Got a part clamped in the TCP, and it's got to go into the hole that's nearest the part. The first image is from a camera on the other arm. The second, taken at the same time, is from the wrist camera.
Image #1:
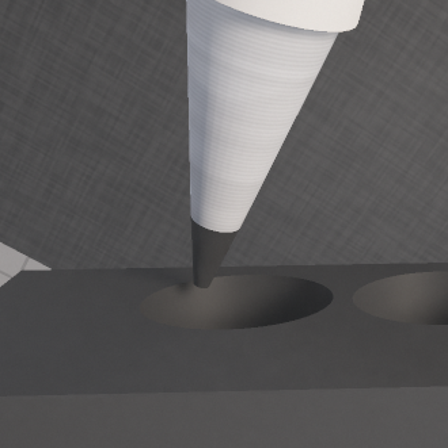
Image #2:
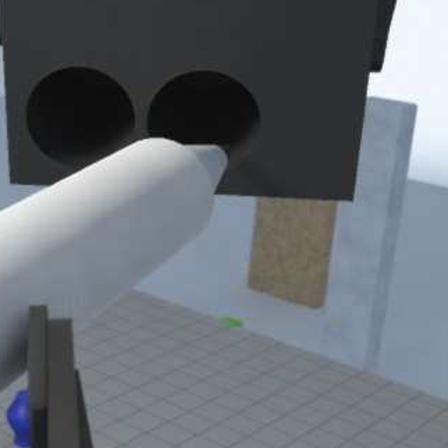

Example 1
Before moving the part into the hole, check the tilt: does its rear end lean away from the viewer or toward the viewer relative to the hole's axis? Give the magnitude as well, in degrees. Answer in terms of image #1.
Toward, 15°
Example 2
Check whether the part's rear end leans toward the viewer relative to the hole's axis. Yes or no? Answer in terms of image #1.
Yes
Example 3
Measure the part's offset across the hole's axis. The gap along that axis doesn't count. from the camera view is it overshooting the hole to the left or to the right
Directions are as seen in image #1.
to the left
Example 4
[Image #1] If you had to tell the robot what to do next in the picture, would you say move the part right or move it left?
I'd say move it right.
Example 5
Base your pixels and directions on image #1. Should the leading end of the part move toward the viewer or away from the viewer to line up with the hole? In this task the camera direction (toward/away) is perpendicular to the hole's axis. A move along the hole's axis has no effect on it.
Toward
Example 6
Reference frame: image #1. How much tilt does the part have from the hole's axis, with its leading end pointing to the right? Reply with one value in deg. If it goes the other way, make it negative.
-16
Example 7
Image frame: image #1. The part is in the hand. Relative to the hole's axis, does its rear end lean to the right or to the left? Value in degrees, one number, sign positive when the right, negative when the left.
16
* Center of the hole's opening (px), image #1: [237, 299]
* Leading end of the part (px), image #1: [201, 284]
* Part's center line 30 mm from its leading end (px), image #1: [259, 30]
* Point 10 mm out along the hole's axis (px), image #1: [230, 210]
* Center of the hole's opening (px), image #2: [203, 123]
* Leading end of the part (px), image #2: [227, 150]
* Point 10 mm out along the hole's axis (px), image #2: [200, 146]
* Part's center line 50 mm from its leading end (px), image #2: [118, 220]
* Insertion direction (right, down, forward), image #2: [0.18, -0.50, 0.85]
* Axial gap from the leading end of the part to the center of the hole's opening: 0 mm
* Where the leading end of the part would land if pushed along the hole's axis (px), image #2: [227, 149]
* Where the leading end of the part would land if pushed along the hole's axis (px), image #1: [201, 288]
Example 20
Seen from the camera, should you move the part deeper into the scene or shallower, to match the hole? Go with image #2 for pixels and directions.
Shallower
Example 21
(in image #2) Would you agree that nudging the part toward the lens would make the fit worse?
No
